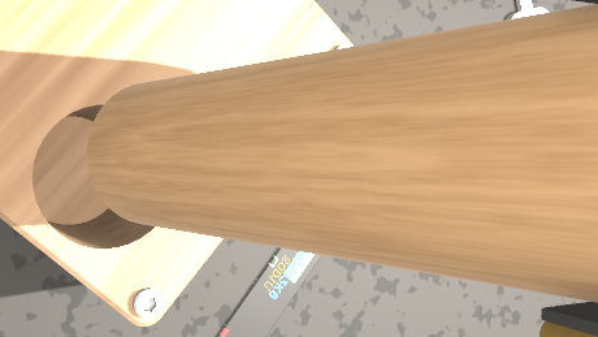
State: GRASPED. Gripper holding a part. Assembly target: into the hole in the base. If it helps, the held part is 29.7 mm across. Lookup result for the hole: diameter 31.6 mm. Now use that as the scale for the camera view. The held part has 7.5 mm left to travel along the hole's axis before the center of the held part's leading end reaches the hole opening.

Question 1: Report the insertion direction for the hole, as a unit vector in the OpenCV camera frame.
[-0.39, -0.02, 0.92]
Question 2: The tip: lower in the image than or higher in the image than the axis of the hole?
Higher
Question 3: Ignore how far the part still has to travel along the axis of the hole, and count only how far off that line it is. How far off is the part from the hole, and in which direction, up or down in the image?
5.1 mm up
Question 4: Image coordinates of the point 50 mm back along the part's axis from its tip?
(320, 153)
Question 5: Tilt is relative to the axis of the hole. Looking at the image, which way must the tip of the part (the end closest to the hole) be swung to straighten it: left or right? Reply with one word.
right
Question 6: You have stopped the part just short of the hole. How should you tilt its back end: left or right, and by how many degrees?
Left, 15°
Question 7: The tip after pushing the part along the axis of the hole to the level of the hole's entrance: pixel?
(137, 153)
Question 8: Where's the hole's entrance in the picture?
(107, 176)
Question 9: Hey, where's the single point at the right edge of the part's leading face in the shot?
(196, 153)
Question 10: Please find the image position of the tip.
(147, 153)
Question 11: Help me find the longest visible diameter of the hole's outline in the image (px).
145 px
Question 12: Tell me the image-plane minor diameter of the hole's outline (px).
142 px
